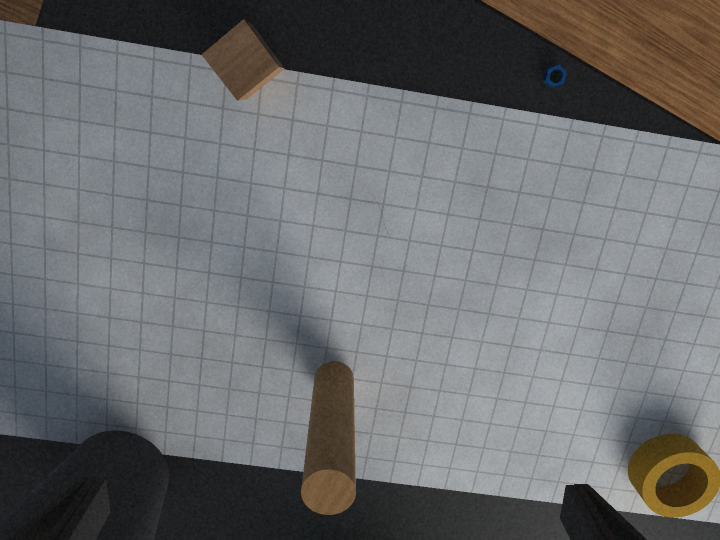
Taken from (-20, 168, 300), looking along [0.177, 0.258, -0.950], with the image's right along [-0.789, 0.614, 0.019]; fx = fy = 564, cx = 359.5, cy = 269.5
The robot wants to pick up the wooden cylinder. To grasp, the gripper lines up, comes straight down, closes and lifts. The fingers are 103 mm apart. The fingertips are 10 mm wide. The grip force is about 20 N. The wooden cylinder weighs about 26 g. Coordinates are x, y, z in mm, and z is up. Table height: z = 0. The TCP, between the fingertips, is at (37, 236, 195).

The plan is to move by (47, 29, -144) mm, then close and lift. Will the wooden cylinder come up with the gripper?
No.

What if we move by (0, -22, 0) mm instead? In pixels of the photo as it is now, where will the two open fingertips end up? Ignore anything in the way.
(33, 427) and (508, 435)

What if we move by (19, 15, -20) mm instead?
(131, 514) and (506, 518)

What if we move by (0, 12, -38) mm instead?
(191, 433) and (538, 438)

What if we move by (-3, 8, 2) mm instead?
(138, 516) and (593, 522)

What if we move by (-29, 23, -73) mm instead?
(300, 349) and (591, 356)

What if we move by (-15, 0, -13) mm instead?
(175, 425) and (597, 432)

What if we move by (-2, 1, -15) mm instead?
(142, 450) and (550, 457)

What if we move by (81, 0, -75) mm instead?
(37, 467) and (311, 471)
